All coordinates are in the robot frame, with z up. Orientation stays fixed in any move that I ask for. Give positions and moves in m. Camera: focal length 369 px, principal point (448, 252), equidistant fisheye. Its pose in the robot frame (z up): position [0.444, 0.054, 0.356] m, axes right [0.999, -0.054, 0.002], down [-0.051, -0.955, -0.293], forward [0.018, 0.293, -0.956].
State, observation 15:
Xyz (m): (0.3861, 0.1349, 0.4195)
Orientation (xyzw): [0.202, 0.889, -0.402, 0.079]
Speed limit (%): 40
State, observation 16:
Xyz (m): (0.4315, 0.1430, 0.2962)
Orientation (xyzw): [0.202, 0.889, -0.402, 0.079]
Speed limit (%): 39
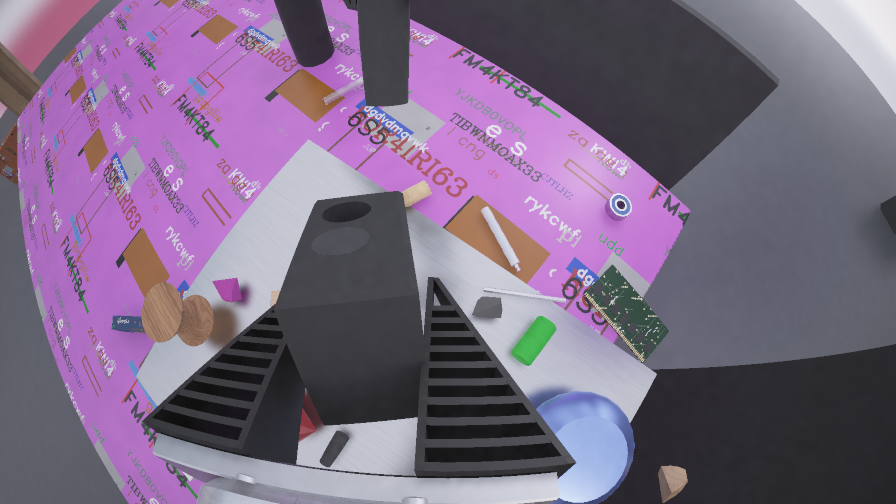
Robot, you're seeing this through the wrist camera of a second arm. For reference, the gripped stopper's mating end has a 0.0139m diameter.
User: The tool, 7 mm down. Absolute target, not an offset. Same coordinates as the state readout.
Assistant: (0.4315, 0.1430, 0.2892)
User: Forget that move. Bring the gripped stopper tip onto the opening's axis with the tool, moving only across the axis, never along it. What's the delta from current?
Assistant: (-0.0136, -0.0071, 0.0066)
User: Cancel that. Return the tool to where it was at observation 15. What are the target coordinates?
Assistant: (0.3861, 0.1349, 0.4195)
